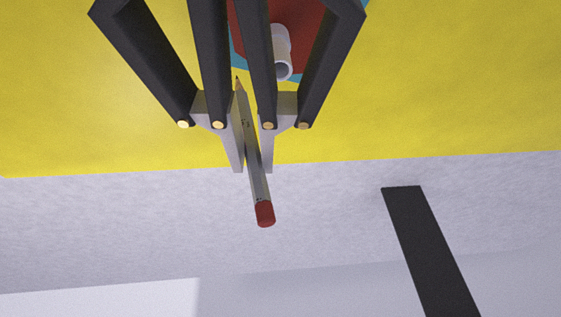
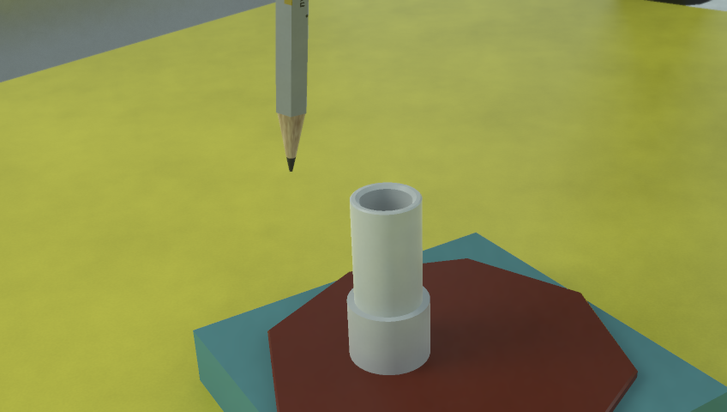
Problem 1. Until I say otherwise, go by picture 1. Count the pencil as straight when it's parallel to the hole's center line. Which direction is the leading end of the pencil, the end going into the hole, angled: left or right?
left
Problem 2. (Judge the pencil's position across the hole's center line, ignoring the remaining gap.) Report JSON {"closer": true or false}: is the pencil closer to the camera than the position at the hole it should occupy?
{"closer": false}
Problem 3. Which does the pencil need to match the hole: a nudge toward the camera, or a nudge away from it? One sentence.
It needs a nudge toward the camera.
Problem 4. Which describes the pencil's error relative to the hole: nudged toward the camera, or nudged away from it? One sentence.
It's nudged away from the camera.
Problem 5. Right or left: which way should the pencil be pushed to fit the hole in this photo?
It should be pushed to the right.
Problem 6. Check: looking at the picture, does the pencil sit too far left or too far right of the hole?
Too far left
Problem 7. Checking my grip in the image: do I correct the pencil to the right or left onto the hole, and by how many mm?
Right, 31 mm
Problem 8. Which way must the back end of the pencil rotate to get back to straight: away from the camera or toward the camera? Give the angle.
Toward the camera, 2.5°
